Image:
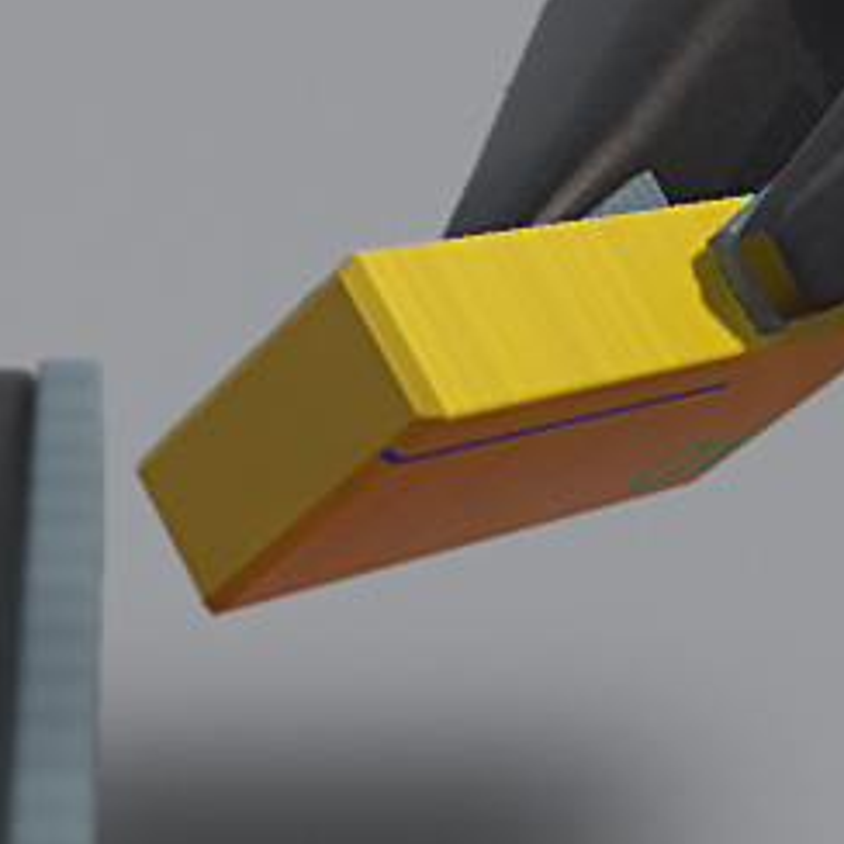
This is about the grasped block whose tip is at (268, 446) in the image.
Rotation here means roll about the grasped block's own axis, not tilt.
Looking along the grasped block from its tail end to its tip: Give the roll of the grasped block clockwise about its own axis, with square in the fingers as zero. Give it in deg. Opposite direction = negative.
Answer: 15
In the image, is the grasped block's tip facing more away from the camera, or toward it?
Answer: toward
